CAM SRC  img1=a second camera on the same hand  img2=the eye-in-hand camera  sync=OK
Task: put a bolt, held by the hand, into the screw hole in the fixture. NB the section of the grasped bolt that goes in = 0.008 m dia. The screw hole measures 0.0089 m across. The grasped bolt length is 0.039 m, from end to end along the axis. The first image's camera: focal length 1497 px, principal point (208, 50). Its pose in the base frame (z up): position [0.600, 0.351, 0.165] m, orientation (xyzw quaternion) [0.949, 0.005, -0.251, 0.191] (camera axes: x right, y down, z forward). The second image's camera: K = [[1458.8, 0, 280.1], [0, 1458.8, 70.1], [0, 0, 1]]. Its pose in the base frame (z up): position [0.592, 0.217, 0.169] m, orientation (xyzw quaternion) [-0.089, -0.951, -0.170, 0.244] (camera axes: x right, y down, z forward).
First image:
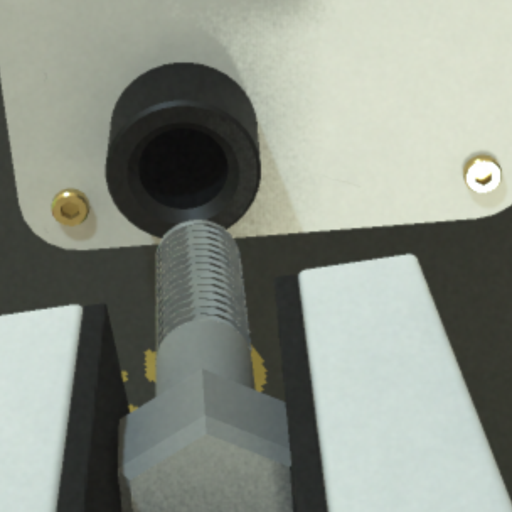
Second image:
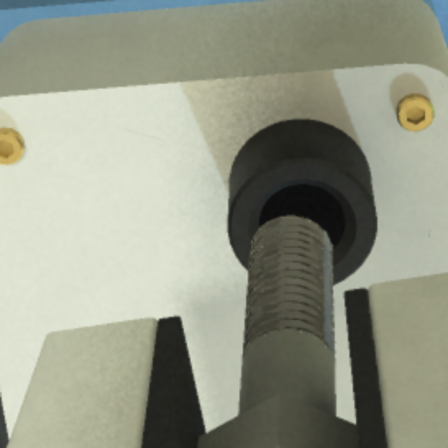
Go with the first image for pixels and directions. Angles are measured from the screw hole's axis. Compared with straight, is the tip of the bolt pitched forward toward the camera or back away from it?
The tip is pitched back away from the camera.
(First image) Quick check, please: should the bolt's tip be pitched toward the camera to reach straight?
Yes
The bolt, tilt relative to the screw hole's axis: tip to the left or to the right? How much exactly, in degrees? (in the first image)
1° left
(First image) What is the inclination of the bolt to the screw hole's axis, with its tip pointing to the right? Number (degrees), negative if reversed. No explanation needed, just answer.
-1
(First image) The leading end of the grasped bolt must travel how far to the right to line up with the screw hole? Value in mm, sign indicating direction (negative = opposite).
-1.4
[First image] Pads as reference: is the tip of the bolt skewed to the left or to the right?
Left
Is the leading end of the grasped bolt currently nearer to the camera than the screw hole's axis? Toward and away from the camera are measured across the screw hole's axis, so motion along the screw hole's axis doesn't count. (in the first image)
No
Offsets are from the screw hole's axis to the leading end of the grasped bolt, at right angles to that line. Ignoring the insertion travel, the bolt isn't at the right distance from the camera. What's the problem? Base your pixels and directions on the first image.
It's too far from the camera.
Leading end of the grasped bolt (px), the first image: (197, 256)
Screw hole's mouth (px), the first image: (183, 173)
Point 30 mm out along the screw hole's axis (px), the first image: (180, 340)
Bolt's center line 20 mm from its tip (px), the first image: (204, 370)
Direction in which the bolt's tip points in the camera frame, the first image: [-0.03, -0.32, 0.95]
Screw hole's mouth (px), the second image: (302, 227)
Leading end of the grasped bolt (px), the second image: (290, 250)
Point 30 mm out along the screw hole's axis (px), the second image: (310, 396)
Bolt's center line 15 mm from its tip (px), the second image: (288, 342)
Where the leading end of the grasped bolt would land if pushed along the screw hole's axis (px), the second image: (289, 199)
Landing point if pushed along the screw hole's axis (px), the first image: (197, 203)
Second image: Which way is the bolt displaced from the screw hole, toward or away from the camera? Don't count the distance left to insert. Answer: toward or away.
toward
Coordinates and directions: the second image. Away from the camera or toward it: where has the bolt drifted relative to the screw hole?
Toward it
